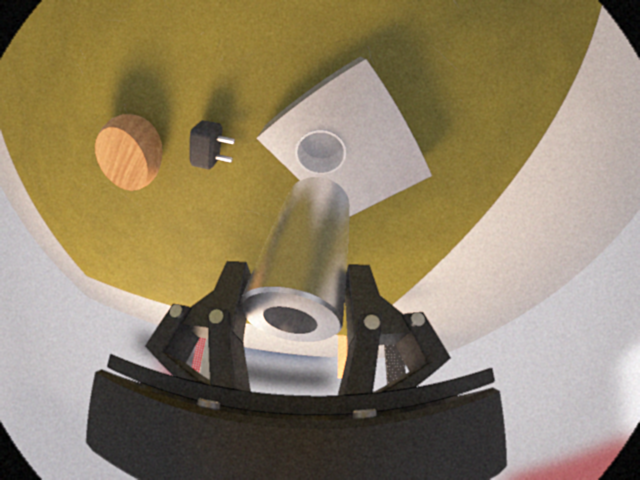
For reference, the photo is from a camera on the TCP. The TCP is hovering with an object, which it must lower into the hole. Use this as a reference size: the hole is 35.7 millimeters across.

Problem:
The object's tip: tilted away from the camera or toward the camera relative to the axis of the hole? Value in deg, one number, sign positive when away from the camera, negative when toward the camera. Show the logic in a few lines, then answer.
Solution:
Tip at [317, 205]
50 mm back along its center line: [300, 275]
If it were straight, that would be at [314, 286]
The difference has a component of 9.1 px toward the camera
At about 1.26 px/mm, that's 9.1 / 1.26 = 7.2 mm
Its rear end leans asin(7.2 / 50) = 8° that way, so its tip points away from the camera
So: 8
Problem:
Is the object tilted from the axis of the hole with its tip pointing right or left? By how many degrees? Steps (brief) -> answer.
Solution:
Tip at [317, 205]
50 mm back along its center line: [300, 275]
If it were straight, that would be at [314, 286]
The difference has a component of 13.4 px left
At about 2.52 px/mm, that's 13.4 / 2.52 = 5.3 mm
Its rear end leans asin(5.3 / 50) = 6° that way, so its tip points right
So: Right, 6°
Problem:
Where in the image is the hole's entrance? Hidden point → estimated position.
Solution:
[320, 153]
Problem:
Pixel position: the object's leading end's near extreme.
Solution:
[319, 176]
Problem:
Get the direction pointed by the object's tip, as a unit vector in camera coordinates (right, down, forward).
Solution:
[0.12, -0.65, 0.75]
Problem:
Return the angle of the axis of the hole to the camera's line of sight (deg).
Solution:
28°
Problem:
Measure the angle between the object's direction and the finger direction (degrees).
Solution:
11°
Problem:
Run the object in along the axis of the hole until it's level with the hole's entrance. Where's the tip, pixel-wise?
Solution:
[320, 153]
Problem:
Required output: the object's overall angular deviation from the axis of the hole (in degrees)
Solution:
10°
